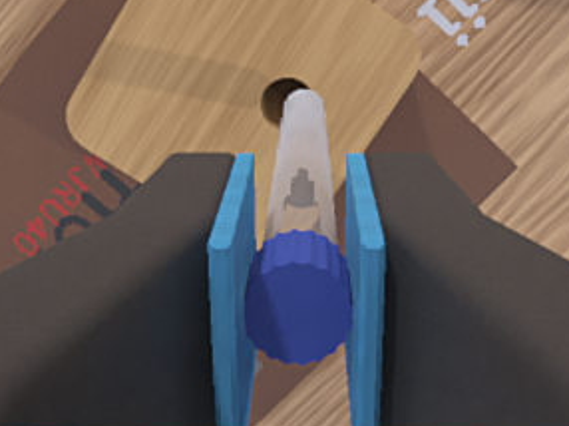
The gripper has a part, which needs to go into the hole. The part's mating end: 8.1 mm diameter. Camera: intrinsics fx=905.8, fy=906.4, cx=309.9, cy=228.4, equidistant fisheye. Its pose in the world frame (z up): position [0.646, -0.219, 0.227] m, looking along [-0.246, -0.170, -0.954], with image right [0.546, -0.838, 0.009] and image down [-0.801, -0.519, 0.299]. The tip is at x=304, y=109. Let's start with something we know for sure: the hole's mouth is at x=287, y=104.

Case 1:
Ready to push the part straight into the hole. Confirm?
No. Shift the part 3 mm to the left. Then guide it straight in.
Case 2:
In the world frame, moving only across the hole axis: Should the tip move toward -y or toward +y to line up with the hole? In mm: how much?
2 mm +y
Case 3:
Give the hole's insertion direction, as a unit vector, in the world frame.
[0.00, 0.00, -1.00]
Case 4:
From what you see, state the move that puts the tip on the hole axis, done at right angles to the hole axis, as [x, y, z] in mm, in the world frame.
[-2.5, 2.4, 0.0]
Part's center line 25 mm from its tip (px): x=303, y=137
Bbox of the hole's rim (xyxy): [260, 77, 314, 130]
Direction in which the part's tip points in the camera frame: [0.00, -0.31, 0.95]
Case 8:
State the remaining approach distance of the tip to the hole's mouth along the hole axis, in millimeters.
Can't tell exactly when looking along the axis: probably 1 to 20 mm. A side view would help.
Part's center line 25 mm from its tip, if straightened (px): x=304, y=134
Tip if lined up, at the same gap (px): x=286, y=112
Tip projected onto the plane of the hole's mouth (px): x=304, y=100
